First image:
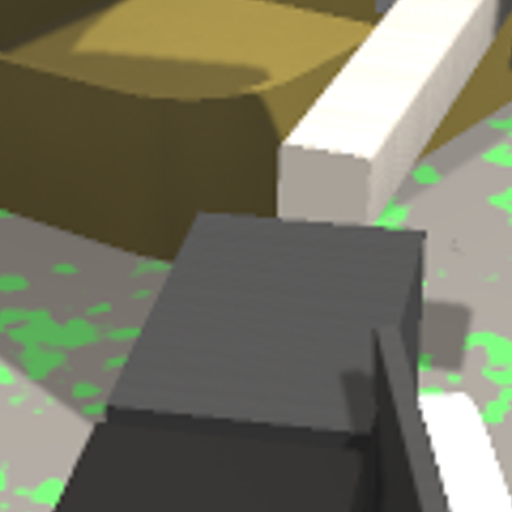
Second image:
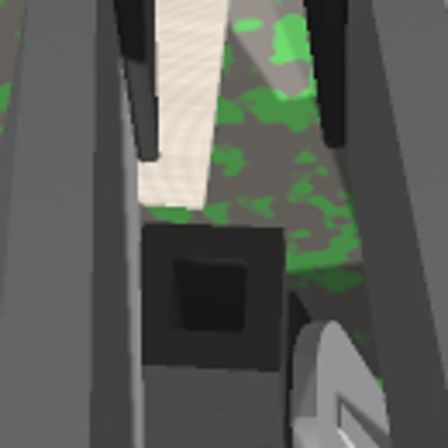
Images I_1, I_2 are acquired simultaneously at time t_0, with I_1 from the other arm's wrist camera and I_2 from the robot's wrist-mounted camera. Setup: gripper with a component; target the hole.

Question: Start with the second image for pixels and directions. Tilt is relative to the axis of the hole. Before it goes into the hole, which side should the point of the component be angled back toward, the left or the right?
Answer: It should be angled back toward the right.
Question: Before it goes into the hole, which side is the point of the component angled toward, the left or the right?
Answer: It's angled toward the left.
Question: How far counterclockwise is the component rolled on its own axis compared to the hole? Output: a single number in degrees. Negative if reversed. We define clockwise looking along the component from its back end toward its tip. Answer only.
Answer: 2.1
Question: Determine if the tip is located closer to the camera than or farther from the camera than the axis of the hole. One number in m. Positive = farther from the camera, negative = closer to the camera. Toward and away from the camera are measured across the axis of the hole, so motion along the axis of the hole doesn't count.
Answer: 0.0018
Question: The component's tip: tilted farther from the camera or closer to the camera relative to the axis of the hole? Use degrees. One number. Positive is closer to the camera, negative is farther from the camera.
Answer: 0.9
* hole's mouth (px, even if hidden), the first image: [310, 319]
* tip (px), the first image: [322, 193]
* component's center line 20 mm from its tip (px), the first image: [388, 101]
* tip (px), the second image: [167, 170]
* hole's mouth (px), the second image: [208, 293]
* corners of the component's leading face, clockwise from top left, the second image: [131, 134], [207, 140], [204, 209], [124, 202]
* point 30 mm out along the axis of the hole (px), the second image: [189, 130]
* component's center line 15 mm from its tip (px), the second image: [175, 74]
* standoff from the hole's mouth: 0.0212 m
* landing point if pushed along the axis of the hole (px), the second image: [181, 281]
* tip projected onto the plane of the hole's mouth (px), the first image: [270, 329]
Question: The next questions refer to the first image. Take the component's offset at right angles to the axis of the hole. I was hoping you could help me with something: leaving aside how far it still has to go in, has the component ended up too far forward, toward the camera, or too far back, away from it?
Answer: back
